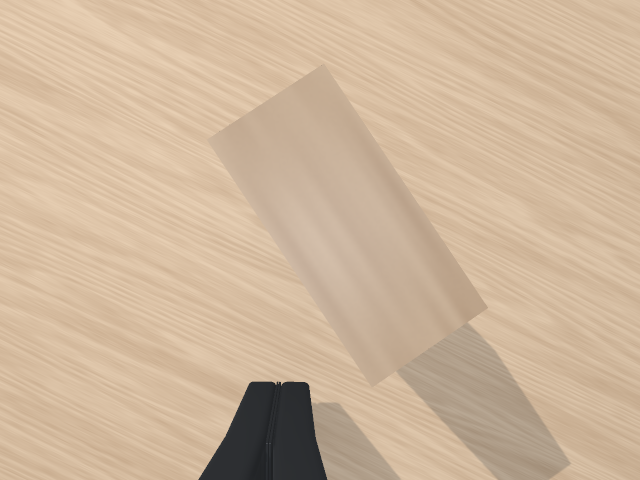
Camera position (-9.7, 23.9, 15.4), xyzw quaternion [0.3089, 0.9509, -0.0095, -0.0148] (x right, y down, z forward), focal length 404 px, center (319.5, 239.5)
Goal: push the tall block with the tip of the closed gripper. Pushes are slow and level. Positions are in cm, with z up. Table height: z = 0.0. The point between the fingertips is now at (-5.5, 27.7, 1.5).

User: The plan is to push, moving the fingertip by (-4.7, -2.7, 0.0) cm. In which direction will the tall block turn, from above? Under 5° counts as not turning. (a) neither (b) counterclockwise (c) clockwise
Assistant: b

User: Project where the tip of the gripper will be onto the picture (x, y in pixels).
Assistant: (345, 267)

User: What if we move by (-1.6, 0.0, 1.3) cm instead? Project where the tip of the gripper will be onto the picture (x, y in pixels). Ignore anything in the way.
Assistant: (316, 399)

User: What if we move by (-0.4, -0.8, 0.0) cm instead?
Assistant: (273, 386)

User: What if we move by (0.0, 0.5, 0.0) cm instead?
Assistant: (287, 425)

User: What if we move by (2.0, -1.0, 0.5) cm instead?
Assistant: (209, 429)
